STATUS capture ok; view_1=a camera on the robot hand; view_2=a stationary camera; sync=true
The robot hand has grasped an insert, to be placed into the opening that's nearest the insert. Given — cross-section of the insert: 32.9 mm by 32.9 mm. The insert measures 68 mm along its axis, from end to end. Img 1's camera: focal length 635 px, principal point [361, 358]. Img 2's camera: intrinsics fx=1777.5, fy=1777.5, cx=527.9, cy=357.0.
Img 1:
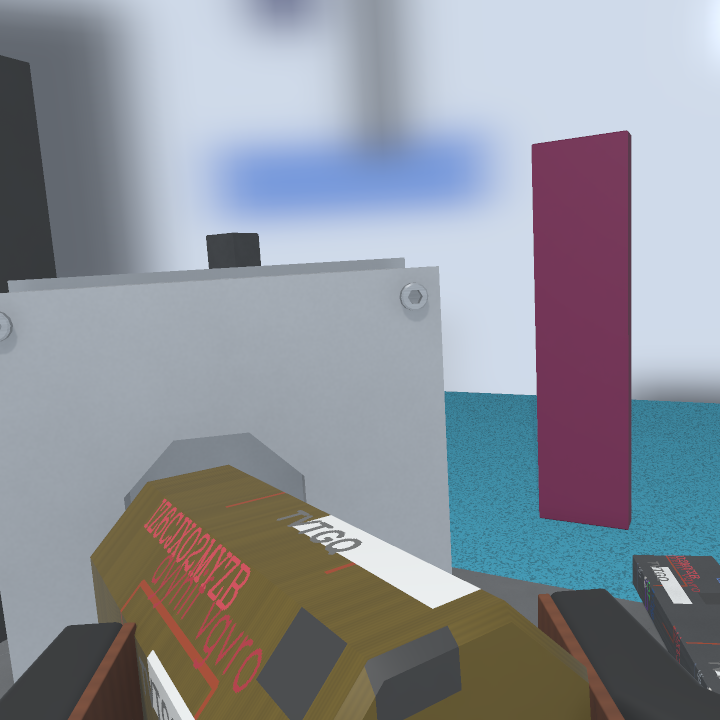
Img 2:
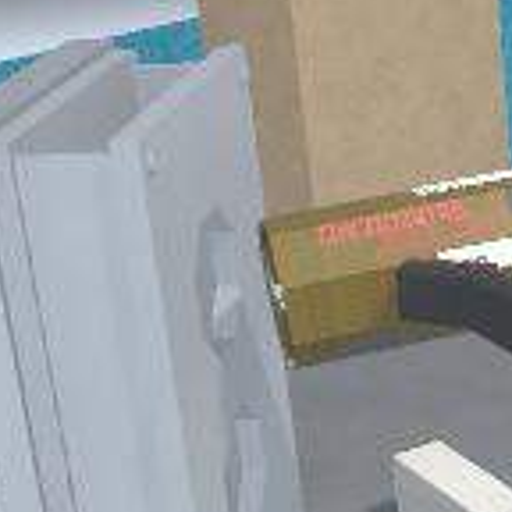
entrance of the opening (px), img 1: [219, 521]
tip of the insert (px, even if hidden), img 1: [197, 566]
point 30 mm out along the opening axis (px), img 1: [215, 599]
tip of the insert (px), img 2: [272, 295]
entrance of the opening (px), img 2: [218, 282]
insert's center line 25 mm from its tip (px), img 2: [378, 273]
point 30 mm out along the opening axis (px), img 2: [344, 279]
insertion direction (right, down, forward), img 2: [-0.99, 0.02, 0.12]
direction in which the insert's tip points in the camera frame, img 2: [-0.96, 0.21, -0.19]
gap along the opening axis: 14 mm
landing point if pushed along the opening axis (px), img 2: [215, 296]
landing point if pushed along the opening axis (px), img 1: [201, 534]
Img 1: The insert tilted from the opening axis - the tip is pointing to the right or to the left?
left
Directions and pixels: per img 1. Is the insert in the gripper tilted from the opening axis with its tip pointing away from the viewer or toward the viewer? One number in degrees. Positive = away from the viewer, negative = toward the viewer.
+7
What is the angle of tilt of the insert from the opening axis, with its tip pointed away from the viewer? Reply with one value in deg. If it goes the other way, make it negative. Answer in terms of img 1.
+7
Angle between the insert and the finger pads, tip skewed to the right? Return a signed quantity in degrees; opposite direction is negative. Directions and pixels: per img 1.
-31
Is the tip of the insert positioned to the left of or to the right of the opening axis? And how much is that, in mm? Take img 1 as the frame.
3 mm left
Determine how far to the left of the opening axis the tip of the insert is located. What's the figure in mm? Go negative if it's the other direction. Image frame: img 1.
+3
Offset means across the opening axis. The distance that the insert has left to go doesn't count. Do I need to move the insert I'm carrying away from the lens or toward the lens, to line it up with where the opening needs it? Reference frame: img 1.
I need to move it toward the lens.
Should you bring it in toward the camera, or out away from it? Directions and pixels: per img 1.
In toward the camera
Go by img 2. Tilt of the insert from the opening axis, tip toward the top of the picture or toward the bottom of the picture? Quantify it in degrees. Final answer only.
10 degrees down
